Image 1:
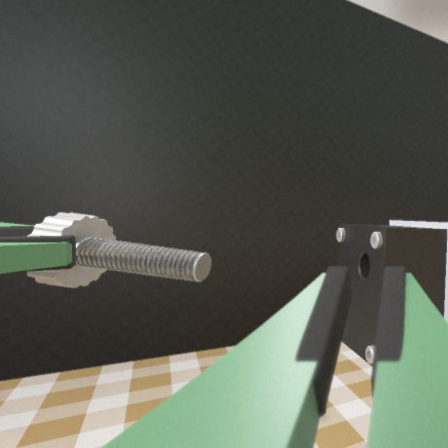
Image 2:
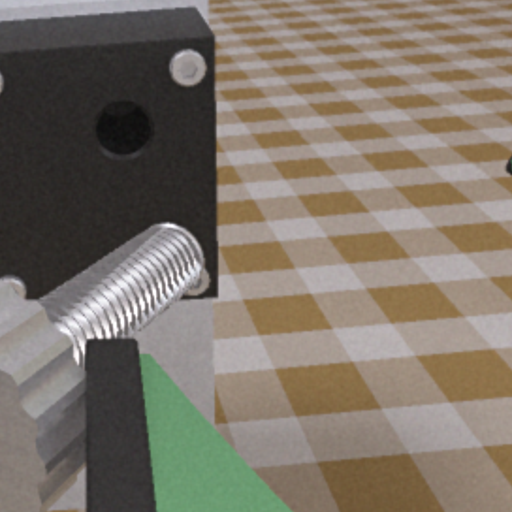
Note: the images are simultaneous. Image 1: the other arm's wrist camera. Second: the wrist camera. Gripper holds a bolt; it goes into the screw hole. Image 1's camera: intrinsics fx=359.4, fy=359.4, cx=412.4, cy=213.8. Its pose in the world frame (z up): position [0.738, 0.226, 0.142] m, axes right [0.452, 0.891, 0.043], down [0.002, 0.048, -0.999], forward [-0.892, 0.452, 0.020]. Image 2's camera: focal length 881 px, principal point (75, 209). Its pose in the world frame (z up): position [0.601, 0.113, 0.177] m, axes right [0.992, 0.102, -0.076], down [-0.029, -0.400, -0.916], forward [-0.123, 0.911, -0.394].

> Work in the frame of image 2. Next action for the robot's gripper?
Tilt the bolt's back end 31° right and 11° farther from the camera, pivoting on its tip. Move the bolt 4.0 mm left and 1.3 mm farther from the camera. Then guide it straight in.
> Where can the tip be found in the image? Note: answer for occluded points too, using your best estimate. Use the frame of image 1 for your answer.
(203, 267)
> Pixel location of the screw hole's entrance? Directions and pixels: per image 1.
(363, 265)
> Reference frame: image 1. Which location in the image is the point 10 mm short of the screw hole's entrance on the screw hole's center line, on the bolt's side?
(341, 266)
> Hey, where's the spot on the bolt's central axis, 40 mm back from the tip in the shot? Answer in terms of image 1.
(84, 251)
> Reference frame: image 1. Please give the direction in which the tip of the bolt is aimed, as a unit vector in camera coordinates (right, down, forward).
[0.99, 0.14, 0.01]
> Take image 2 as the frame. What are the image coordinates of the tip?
(172, 257)
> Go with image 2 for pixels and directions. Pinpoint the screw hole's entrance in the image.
(123, 130)
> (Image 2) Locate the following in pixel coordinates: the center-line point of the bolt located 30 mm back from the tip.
(46, 348)
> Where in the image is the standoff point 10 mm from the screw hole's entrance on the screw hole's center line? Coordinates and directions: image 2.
(125, 147)
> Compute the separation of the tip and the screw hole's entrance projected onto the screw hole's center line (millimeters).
60.2 mm
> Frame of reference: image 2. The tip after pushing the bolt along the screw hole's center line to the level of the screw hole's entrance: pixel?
(142, 120)
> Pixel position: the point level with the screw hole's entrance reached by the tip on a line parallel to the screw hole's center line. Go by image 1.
(367, 262)
